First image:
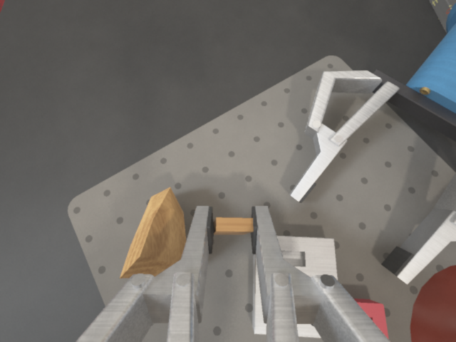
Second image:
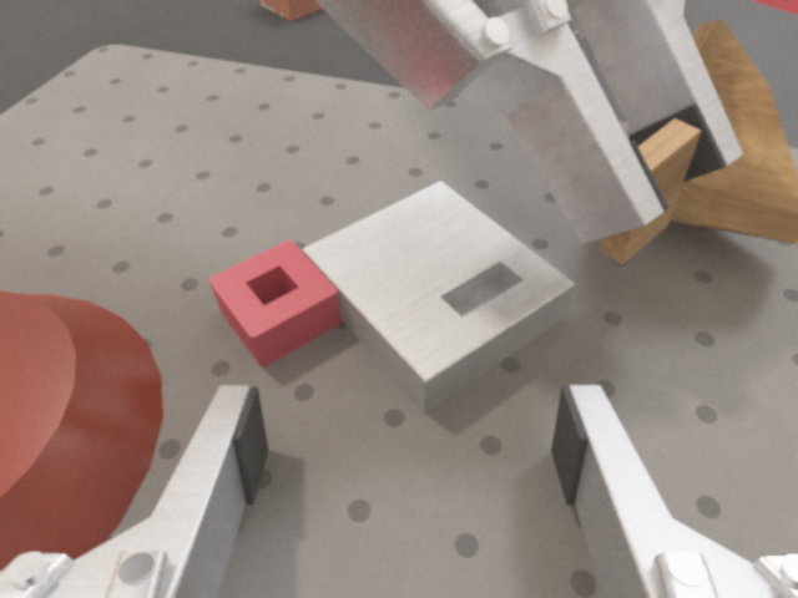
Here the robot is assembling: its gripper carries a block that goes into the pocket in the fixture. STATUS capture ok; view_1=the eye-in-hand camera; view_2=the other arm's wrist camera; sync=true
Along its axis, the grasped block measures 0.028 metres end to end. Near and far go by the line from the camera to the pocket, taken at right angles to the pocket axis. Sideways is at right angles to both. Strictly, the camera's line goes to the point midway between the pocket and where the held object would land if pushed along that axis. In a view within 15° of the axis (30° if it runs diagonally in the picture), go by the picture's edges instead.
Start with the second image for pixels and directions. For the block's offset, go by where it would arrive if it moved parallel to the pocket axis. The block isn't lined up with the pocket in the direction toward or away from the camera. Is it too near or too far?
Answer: Too far
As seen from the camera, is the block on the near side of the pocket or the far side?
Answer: far
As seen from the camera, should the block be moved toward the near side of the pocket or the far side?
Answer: near
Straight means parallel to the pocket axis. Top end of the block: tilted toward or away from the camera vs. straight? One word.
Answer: toward
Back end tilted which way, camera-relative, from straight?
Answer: Toward the camera.
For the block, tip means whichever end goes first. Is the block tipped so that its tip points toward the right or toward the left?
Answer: Its tip points toward the right.
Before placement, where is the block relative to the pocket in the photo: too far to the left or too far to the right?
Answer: It's too far to the right.
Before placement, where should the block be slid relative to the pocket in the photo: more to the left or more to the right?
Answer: It should be slid more to the left.
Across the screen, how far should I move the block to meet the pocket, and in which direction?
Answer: 31 mm to the left
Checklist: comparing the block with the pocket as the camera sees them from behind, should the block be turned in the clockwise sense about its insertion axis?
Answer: Yes
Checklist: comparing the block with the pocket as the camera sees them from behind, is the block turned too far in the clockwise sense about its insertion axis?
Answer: No
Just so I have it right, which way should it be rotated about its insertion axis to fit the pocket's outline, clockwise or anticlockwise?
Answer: Clockwise
